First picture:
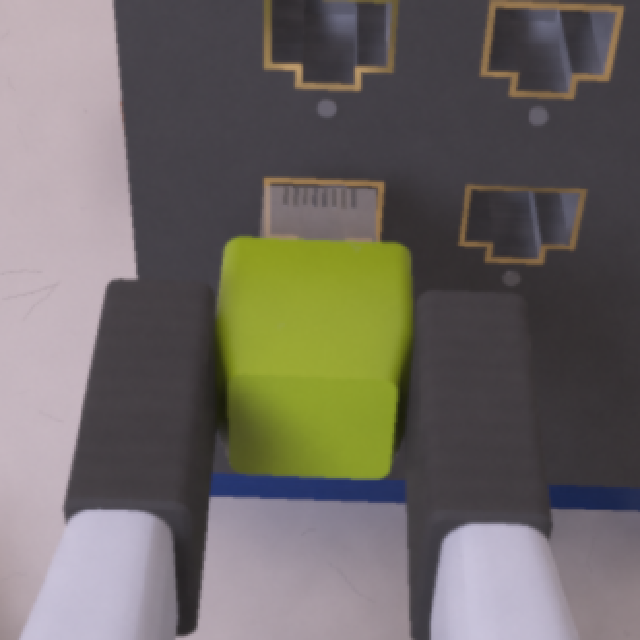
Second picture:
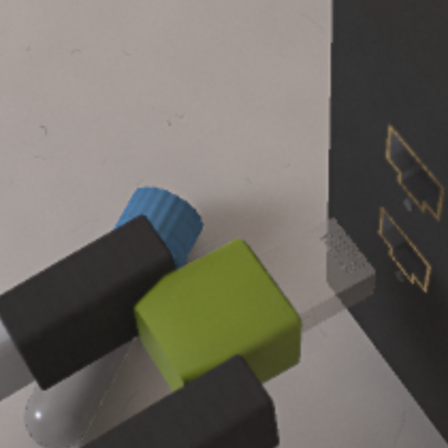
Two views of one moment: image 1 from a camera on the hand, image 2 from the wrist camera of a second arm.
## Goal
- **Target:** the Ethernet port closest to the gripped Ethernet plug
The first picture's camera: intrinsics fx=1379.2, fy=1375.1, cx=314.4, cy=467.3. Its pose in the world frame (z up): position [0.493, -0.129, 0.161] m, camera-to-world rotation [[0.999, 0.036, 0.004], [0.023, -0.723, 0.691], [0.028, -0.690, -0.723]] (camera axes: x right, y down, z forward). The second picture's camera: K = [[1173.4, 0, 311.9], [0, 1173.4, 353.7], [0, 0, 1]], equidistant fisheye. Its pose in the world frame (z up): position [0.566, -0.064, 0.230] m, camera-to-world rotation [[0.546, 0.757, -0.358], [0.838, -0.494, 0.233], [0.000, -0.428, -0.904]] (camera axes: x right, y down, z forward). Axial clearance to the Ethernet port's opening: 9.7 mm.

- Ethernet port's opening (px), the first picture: [322, 210]
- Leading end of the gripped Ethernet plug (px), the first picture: [319, 212]
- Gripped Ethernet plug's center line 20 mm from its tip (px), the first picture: [314, 329]
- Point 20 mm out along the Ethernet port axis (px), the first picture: [319, 324]
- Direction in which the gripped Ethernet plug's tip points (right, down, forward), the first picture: [0.02, -0.69, 0.72]
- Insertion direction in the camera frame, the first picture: [0.02, -0.72, 0.69]
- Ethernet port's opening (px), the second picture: [404, 249]
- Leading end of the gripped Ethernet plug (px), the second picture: [354, 255]
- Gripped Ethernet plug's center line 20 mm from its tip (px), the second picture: [243, 315]
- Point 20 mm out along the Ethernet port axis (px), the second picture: [299, 309]
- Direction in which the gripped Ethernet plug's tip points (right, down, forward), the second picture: [0.84, -0.47, 0.27]
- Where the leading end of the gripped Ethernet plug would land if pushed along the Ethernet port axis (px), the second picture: [405, 226]
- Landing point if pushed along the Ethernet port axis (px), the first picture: [321, 160]
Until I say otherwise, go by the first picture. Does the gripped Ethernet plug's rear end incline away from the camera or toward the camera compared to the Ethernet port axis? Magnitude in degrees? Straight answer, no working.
3 deg toward
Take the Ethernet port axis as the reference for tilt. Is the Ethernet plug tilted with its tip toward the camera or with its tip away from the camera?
It's tilted 3° with its tip away from the camera.
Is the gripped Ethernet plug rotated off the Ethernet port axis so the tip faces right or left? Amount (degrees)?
0 deg
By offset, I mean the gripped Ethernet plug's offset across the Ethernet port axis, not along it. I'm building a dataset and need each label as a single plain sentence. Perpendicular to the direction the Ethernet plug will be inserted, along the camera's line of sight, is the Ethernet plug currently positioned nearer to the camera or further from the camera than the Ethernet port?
It is positioned nearer to the camera.
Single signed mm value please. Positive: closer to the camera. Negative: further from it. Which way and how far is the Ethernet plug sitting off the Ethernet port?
6.7
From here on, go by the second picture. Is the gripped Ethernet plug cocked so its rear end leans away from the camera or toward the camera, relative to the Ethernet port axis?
Toward
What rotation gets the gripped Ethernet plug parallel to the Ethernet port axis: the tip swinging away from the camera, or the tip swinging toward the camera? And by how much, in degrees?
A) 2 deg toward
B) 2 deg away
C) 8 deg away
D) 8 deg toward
A
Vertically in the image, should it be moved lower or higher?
Lower
